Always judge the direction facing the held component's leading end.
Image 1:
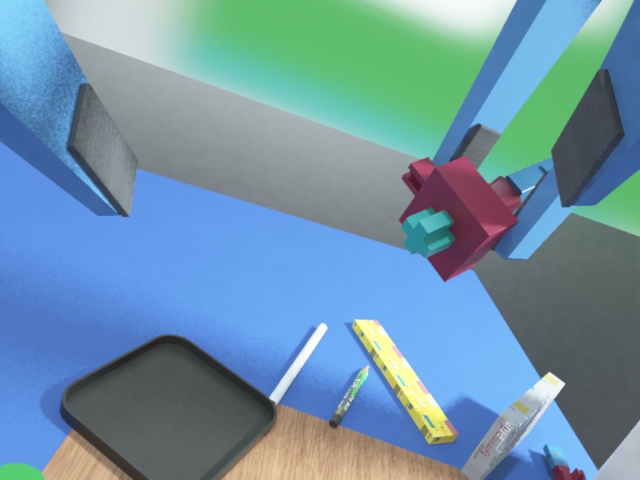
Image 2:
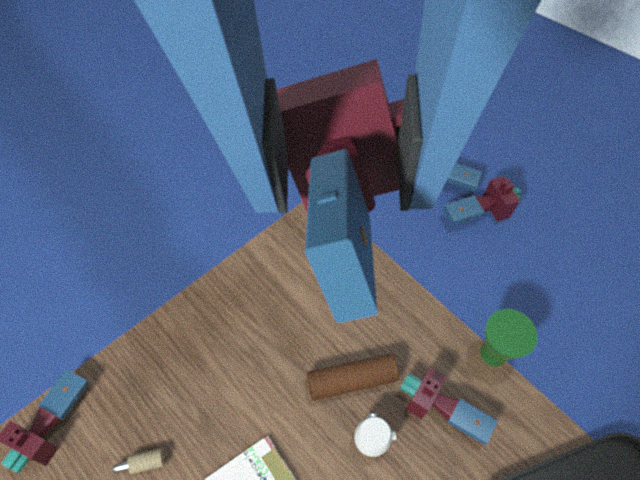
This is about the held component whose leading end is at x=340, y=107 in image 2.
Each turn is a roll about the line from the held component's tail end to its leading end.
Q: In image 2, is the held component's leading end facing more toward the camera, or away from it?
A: away

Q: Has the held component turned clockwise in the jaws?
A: yes

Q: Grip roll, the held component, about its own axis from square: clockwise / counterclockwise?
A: clockwise
